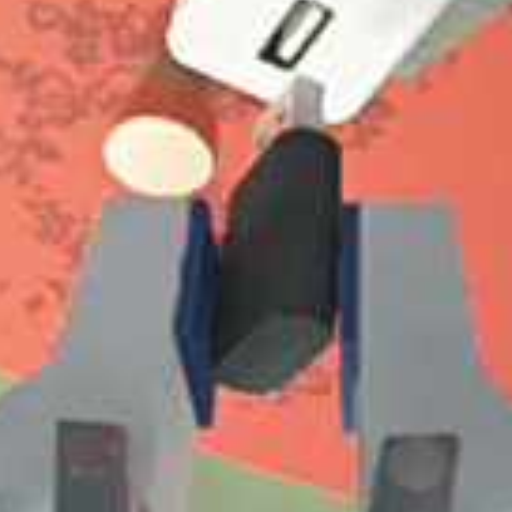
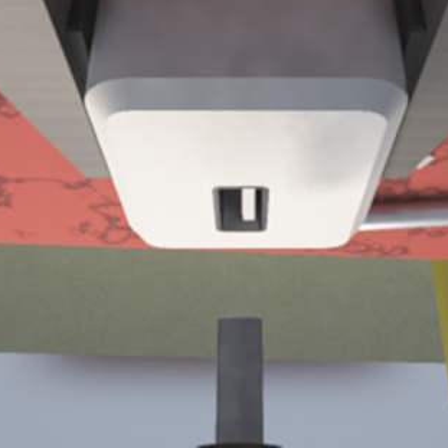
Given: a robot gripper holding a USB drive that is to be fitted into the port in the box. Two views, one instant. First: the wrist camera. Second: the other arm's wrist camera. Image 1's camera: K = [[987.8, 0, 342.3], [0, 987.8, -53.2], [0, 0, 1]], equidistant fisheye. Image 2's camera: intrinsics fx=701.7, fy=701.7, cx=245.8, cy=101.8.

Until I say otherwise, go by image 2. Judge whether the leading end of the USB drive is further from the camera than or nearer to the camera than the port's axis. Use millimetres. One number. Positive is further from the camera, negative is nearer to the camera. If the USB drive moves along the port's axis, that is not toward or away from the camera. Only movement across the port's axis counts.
0
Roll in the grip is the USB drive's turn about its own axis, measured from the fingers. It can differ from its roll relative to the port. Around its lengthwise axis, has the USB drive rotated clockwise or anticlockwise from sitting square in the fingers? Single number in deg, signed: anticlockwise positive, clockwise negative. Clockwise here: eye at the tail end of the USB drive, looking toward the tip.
-30.8
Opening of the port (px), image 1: [294, 35]
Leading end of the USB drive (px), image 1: [289, 105]
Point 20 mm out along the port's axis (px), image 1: [286, 139]
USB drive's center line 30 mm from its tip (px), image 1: [275, 296]
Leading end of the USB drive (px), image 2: [240, 330]
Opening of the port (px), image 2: [241, 210]
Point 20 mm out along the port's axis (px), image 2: [240, 389]
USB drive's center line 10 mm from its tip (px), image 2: [240, 431]
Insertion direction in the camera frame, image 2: [0.00, -0.85, 0.53]
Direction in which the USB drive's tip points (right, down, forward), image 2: [0.00, -0.85, 0.53]
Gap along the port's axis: 14 mm
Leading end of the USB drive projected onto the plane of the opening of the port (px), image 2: [241, 210]
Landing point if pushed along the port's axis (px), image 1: [294, 35]
